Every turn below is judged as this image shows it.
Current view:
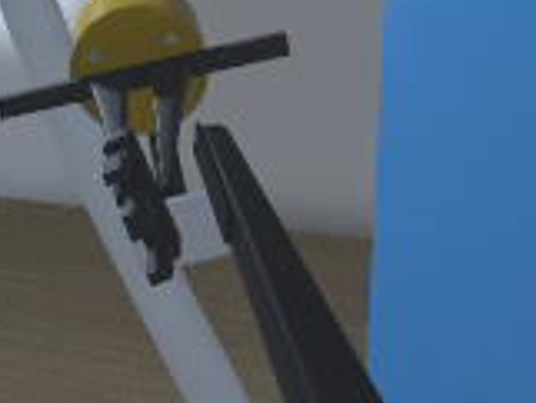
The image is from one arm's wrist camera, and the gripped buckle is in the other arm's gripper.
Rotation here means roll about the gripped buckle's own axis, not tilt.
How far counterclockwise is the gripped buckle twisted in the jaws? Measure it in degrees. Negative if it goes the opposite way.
11
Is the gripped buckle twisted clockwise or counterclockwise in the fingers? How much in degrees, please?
counterclockwise, 11°
